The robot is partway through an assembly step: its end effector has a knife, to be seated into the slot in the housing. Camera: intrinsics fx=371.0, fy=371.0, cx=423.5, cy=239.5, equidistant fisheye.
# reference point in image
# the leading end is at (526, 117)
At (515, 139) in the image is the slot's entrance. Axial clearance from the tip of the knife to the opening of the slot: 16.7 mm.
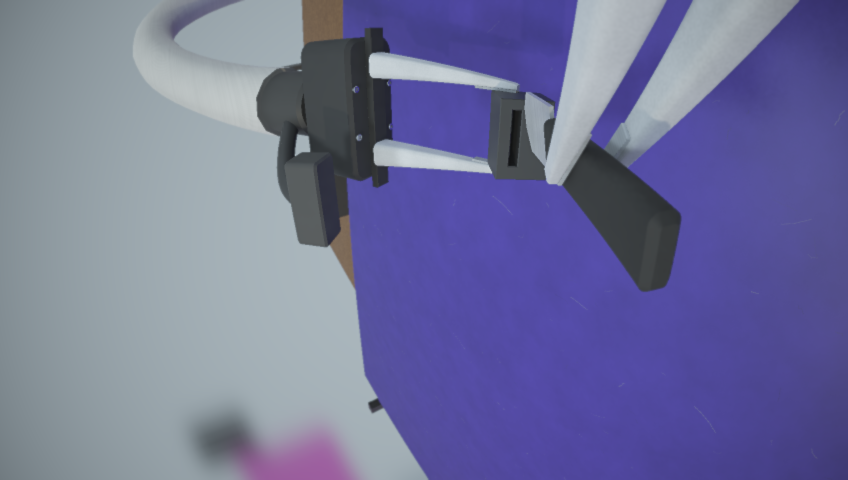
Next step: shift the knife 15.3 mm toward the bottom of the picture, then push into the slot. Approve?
Not yet. Twist the knife 11.1 degrees clockwise, as seen from its back end. Then make that move, and push it straight in.
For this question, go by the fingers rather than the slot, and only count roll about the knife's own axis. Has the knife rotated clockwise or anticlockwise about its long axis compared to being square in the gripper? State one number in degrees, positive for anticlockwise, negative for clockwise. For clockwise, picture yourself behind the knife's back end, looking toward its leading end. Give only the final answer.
11.1
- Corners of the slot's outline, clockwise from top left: (513, 110), (522, 110), (517, 166), (508, 166)
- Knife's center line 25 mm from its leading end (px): (542, 132)
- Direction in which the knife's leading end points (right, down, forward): [0.00, -0.52, 0.85]
